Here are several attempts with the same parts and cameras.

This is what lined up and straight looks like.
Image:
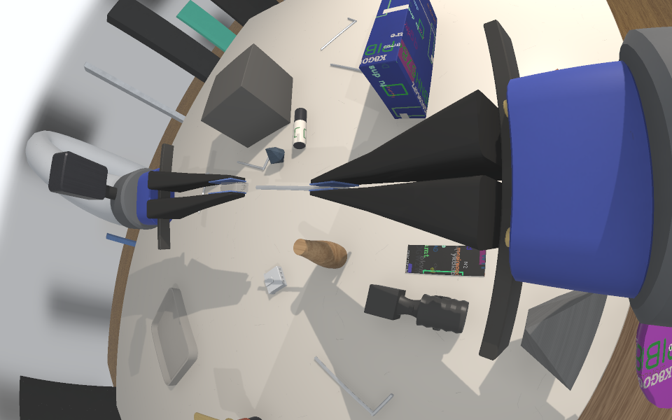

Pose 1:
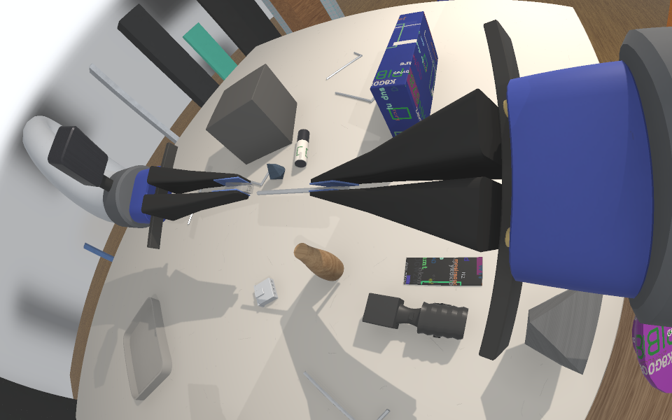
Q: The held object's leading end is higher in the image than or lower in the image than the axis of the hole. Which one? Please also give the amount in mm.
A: Lower, 3.1 mm
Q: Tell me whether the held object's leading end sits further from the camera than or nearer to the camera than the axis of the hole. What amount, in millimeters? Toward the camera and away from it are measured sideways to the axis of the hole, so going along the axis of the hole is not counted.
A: Nearer, 2.8 mm
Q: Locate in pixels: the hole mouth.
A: (250, 188)

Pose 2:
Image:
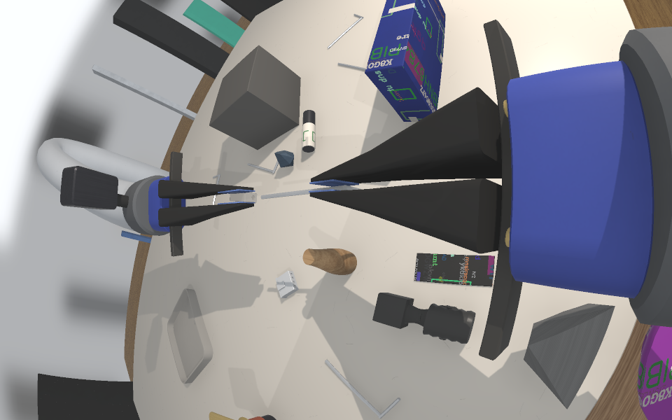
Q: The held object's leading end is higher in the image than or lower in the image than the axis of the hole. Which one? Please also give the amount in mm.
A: Higher, 0.6 mm
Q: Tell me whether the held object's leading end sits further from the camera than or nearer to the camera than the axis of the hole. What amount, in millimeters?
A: Further, 1.1 mm
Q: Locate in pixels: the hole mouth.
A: (253, 197)

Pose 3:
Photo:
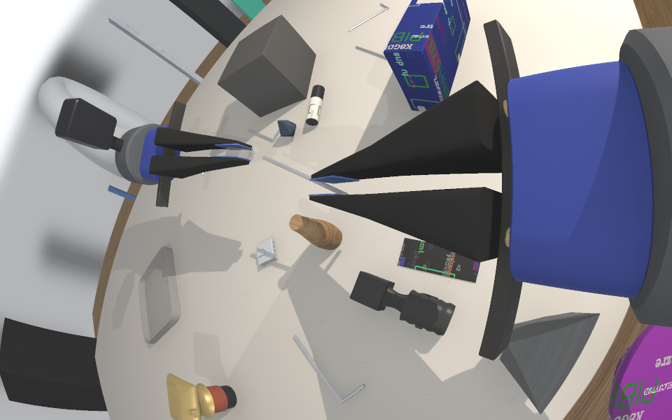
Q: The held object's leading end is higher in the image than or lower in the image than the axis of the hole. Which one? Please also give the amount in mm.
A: Lower, 0.4 mm
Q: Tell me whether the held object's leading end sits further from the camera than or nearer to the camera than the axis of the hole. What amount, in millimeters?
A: Further, 2.8 mm
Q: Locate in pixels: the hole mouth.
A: (250, 154)

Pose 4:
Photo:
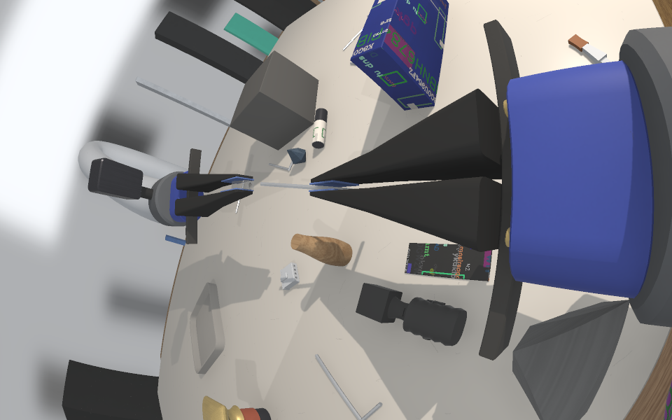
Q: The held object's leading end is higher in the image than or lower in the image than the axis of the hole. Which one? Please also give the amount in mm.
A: Higher, 0.4 mm
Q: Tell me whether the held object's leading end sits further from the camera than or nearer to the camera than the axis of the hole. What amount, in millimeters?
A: Nearer, 3.1 mm
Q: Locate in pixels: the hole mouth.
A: (250, 185)

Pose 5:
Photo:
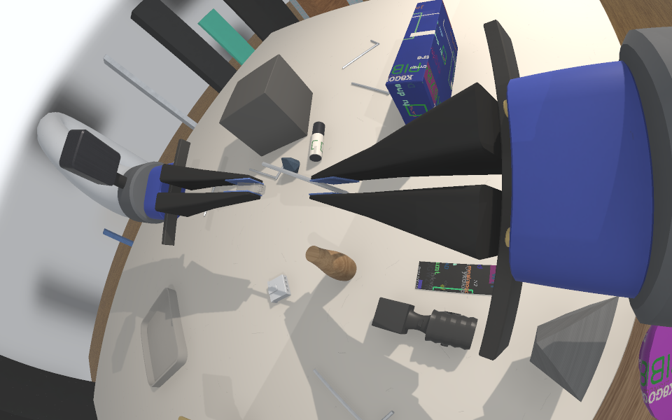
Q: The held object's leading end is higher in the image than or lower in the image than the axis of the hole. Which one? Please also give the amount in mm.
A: Higher, 18.2 mm
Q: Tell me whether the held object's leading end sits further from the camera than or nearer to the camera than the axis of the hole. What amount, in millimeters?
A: Nearer, 3.1 mm
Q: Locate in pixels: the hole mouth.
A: (262, 189)

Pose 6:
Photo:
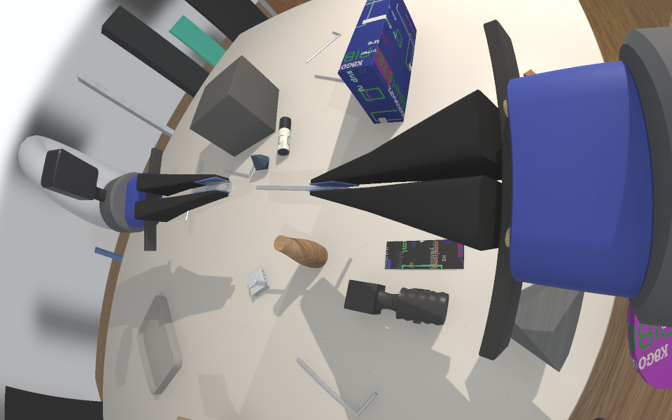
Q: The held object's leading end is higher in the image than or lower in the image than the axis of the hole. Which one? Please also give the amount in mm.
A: Lower, 1.4 mm
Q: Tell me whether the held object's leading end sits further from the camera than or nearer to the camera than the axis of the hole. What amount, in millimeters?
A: Further, 1.2 mm
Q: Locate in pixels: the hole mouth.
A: (228, 186)
